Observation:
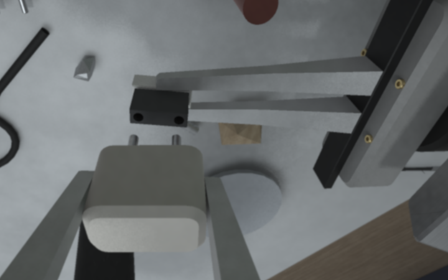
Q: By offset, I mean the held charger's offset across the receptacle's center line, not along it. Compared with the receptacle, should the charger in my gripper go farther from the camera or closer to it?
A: It should go closer to the camera.
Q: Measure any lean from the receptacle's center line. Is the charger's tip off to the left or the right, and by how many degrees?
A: The left, 2°
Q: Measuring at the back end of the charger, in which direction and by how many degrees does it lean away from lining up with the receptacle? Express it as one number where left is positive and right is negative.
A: -2°
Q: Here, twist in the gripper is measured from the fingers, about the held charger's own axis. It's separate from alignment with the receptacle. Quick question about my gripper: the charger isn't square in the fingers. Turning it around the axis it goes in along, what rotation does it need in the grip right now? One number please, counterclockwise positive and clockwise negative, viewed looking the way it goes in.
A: -4°
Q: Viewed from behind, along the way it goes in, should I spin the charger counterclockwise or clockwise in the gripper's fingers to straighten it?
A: clockwise
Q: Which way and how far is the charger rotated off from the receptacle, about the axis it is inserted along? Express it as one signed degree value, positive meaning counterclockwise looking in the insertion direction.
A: +4°
